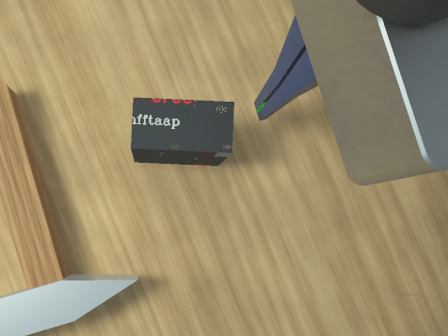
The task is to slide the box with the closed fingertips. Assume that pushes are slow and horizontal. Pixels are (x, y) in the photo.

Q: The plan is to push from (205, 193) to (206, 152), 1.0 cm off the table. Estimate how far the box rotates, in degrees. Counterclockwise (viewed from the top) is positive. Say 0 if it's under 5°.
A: 23
